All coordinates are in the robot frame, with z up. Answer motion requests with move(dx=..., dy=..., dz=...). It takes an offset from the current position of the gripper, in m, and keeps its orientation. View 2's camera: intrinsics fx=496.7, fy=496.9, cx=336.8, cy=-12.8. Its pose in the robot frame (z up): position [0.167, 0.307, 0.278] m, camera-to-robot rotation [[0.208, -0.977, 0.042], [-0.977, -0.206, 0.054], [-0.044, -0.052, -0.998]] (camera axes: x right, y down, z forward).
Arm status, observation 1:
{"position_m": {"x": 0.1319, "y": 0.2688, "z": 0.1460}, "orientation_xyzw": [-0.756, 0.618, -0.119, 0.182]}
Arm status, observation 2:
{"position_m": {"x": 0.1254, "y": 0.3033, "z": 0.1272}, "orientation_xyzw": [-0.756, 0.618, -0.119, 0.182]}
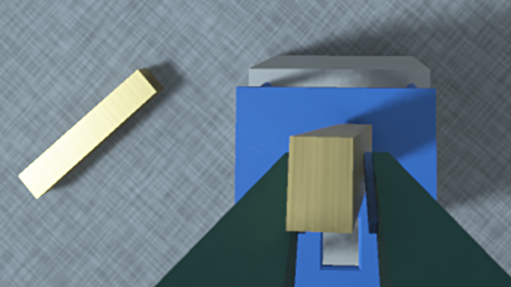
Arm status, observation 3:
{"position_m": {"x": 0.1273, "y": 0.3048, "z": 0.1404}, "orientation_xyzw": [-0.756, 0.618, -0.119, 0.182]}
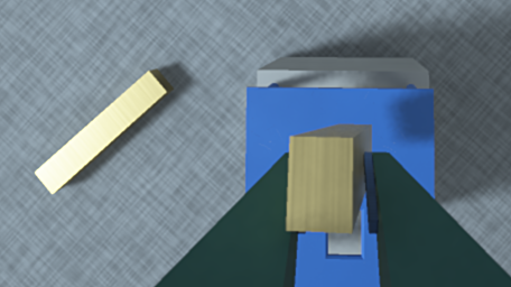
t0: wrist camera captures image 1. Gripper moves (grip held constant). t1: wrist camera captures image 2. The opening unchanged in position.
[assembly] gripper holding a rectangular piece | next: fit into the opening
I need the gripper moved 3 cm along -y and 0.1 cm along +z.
move(dx=0.0000, dy=-0.0300, dz=0.0010)

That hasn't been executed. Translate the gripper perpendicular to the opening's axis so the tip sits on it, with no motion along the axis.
move(dx=-0.0394, dy=-0.0037, dz=0.0000)
